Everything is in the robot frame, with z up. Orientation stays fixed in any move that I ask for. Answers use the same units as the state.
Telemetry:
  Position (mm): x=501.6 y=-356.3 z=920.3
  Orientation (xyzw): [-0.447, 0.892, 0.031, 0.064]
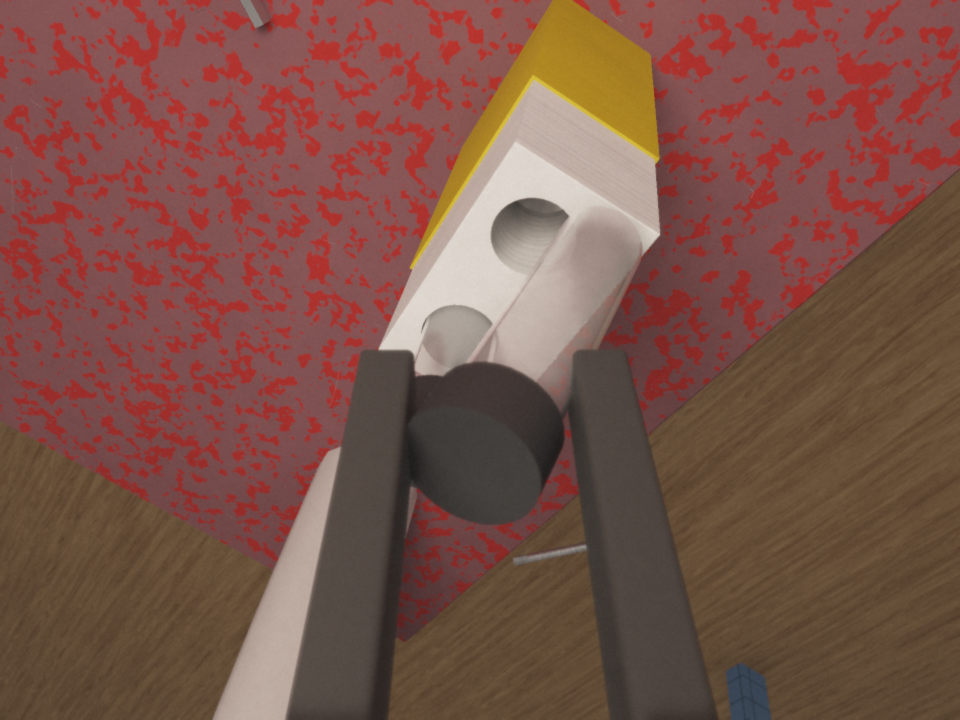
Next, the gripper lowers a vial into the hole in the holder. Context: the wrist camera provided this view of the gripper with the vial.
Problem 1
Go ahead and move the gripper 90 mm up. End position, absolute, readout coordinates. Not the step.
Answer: x=501.6 y=-356.3 z=1010.3

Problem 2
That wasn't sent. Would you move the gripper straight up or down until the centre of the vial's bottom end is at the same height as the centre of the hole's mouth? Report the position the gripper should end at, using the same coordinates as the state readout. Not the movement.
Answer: x=501.6 y=-356.3 z=914.0
